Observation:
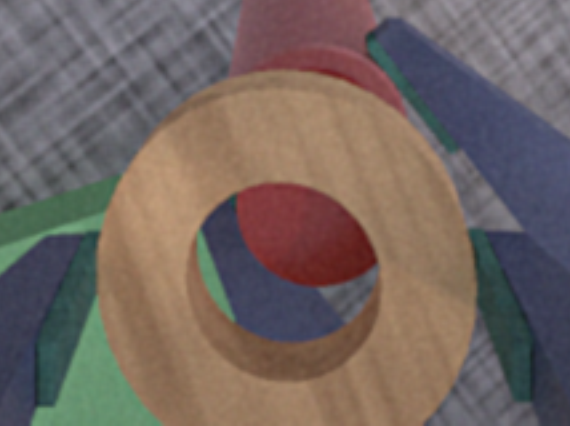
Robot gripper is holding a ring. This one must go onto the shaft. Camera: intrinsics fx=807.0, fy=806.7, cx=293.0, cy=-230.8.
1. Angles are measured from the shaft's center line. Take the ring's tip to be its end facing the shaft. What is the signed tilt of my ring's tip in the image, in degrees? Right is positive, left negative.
5.0°
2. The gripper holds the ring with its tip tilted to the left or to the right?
The tip is tilted to the right.
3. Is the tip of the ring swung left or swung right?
It's swung right.
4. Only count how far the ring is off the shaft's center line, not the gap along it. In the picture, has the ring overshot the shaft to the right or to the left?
It has overshot to the left.
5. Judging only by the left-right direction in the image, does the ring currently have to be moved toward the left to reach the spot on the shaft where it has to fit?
No
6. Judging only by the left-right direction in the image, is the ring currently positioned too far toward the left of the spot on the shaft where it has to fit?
Yes
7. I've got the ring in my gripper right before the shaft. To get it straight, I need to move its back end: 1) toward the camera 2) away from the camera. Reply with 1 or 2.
2
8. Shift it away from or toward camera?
Toward
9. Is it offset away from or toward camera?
Away
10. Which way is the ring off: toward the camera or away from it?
Away from the camera, 2.7 mm.
